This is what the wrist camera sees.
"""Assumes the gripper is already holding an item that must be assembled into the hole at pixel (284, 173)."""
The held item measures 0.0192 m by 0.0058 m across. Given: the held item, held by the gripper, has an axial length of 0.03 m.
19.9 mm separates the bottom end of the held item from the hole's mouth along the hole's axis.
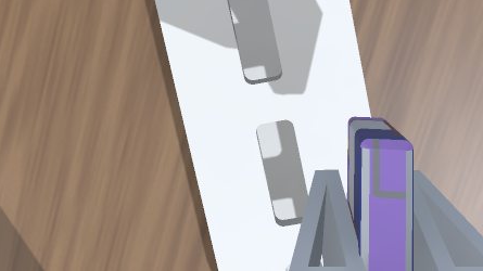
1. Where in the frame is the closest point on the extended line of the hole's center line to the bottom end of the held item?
x=287, y=233

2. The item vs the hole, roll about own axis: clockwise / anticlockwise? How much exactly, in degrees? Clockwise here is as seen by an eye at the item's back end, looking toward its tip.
Clockwise, 12°

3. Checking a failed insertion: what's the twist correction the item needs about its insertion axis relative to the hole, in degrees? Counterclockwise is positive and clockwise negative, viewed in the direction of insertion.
12°

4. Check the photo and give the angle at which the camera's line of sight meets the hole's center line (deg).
26°

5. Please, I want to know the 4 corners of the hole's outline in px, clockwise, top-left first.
x=254, y=125, x=292, y=118, x=313, y=221, x=276, y=227

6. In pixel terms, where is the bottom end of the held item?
x=366, y=181

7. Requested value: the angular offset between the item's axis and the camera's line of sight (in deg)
11°

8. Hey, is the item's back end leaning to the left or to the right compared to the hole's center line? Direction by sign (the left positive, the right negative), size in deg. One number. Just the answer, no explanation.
1

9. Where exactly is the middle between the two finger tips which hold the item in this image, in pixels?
x=364, y=203

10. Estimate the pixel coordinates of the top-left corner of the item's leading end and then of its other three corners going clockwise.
x=354, y=122, x=380, y=123, x=379, y=242, x=352, y=240

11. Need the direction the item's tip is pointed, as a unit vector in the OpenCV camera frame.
[0.11, 0.11, 0.99]

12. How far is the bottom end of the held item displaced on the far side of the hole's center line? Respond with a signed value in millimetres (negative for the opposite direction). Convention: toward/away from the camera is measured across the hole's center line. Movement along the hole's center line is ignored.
-6.8

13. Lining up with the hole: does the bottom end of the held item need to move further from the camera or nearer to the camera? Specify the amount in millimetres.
Further, 6.8 mm

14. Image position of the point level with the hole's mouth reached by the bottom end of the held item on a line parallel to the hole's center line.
x=351, y=128

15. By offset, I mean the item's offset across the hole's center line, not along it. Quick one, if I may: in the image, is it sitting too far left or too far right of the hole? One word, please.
right

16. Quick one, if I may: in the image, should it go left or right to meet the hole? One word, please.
left

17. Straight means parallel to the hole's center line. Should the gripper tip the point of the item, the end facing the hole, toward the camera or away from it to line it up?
Toward the camera
